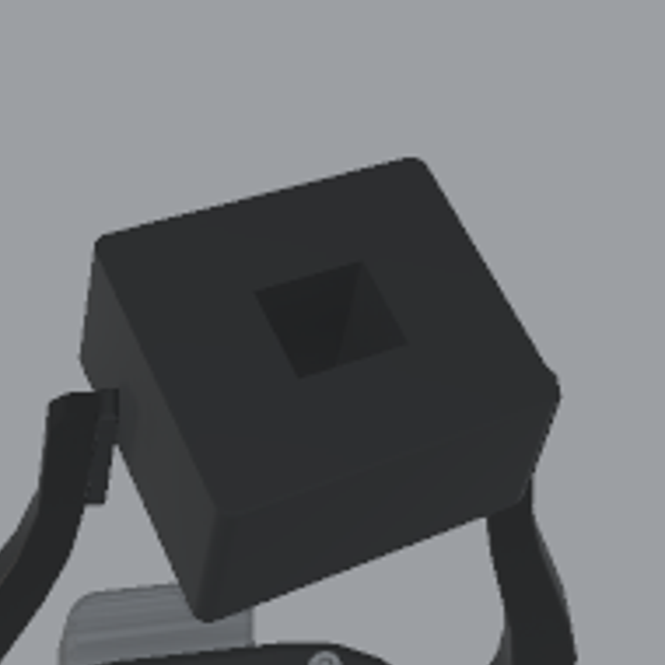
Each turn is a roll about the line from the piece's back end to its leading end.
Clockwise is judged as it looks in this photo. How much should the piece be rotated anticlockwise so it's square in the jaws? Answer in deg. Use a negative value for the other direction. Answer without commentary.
-18
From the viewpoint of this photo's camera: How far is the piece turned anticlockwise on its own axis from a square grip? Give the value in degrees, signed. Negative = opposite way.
18
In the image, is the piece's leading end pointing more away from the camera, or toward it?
Toward
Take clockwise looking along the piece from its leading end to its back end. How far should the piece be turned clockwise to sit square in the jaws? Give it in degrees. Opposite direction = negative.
18
